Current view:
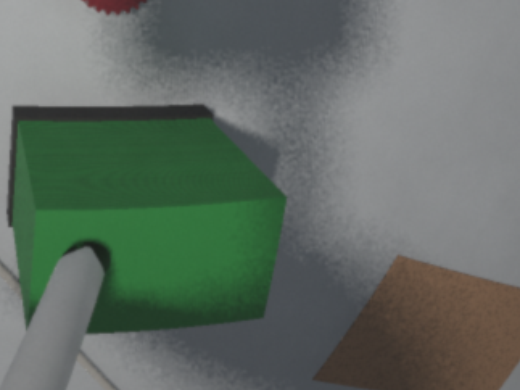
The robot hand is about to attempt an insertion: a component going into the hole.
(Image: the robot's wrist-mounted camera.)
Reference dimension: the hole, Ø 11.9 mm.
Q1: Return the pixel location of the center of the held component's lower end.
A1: (87, 251)
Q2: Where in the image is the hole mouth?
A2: (85, 262)
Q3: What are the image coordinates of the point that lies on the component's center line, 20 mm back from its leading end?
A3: (69, 298)
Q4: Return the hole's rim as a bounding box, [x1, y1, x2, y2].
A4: [59, 241, 110, 283]
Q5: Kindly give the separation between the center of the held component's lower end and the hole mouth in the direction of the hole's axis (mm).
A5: 1.9
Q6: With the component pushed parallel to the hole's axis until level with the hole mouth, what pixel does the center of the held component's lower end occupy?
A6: (85, 247)
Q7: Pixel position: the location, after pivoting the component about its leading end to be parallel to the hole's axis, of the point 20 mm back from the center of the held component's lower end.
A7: (101, 298)
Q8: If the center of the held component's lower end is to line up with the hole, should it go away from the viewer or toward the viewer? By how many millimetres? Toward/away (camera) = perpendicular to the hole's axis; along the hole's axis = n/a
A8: 4.1 mm away
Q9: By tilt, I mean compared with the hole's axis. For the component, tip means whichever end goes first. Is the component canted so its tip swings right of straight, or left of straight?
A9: Right
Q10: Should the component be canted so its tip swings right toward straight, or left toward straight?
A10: Left
